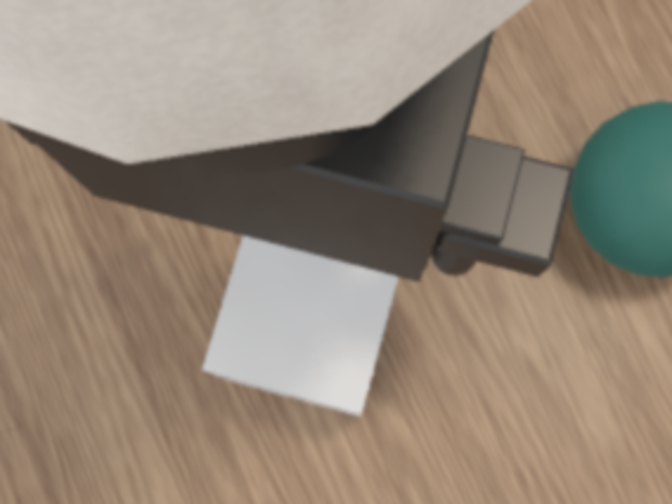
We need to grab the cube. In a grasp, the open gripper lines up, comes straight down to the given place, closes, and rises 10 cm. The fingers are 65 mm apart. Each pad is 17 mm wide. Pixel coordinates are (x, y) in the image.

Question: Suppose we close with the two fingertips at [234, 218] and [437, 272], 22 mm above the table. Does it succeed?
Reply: Yes.
